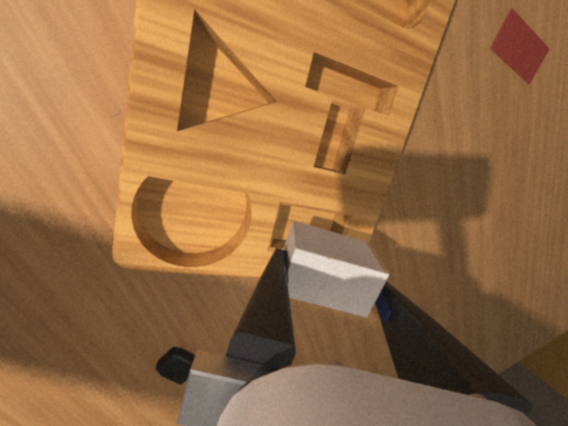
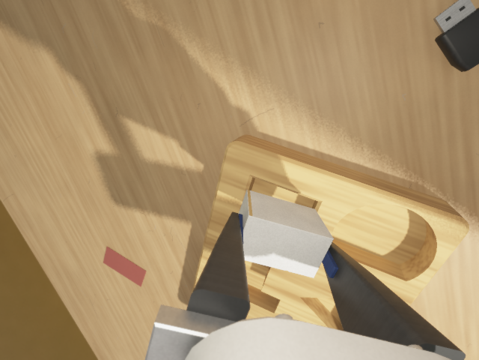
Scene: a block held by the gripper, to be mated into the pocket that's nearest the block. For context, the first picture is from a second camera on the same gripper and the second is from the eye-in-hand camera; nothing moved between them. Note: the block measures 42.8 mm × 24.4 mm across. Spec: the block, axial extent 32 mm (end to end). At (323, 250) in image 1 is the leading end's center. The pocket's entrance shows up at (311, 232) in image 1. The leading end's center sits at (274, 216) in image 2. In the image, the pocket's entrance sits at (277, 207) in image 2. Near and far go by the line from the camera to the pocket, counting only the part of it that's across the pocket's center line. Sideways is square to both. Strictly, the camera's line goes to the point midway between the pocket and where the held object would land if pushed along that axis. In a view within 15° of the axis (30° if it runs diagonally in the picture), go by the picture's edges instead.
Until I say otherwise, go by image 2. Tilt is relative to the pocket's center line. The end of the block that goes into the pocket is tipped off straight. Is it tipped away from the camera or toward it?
away
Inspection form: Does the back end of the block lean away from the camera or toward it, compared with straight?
The back end leans 5.3° toward the camera.
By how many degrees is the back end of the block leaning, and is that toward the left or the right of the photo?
16.7°, toward the right.
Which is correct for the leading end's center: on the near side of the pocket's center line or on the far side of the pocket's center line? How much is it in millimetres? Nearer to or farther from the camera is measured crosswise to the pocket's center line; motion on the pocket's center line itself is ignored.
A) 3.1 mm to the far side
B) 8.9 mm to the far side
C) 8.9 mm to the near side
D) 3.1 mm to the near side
D
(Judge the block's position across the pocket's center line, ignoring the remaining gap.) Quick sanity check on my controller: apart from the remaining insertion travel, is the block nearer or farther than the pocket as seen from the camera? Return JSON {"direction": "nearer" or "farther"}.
{"direction": "nearer"}
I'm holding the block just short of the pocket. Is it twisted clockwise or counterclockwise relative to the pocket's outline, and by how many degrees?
Clockwise, 2.3 degrees.
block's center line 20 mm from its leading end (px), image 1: (329, 270)
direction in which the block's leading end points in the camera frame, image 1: [0.00, -0.35, 0.94]
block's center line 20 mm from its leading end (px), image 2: (279, 235)
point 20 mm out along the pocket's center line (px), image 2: (272, 221)
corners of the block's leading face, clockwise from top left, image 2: (246, 189), (315, 208), (299, 242), (234, 224)
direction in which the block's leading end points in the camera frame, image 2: [0.00, -0.35, 0.94]
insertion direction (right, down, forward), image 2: [0.30, -0.34, 0.89]
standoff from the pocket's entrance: 18.8 mm
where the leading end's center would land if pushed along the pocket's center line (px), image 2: (279, 203)
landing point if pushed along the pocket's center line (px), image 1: (310, 236)
